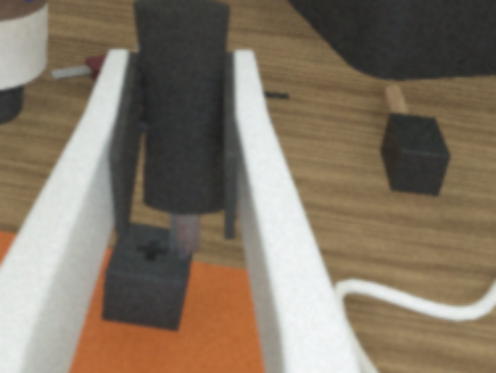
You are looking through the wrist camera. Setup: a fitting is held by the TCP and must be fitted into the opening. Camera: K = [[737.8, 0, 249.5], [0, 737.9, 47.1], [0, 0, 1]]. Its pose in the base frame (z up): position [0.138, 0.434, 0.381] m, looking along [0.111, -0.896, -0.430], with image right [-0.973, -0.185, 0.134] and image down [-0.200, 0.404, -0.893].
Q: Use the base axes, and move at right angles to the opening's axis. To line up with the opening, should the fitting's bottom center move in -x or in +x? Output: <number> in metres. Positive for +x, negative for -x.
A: 0.0078
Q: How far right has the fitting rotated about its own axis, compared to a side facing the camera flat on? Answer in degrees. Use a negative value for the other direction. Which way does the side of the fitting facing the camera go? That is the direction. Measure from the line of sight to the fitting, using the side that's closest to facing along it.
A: -10
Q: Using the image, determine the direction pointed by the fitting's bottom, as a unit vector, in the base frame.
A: [-0.10, -0.05, -0.99]
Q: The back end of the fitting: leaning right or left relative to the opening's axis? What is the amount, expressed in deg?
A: Left, 6°
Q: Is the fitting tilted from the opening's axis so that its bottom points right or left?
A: Right
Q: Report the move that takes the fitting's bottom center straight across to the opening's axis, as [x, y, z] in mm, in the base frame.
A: [7.8, 2.3, 0.0]
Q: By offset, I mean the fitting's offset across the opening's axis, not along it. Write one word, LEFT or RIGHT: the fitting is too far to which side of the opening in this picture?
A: RIGHT
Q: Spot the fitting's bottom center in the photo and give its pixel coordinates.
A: [185, 249]
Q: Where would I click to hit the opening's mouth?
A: [152, 250]
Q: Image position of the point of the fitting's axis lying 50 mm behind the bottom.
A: [182, 76]
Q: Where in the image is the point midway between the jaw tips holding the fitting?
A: [182, 90]
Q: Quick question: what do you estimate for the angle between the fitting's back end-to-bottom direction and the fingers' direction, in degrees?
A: 94°
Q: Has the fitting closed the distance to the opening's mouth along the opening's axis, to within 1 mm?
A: Yes
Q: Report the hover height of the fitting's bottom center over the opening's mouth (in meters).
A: 0.0005 m
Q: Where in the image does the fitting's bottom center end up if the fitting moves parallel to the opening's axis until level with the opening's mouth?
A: [184, 251]
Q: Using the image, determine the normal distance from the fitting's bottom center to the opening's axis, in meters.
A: 0.0082 m
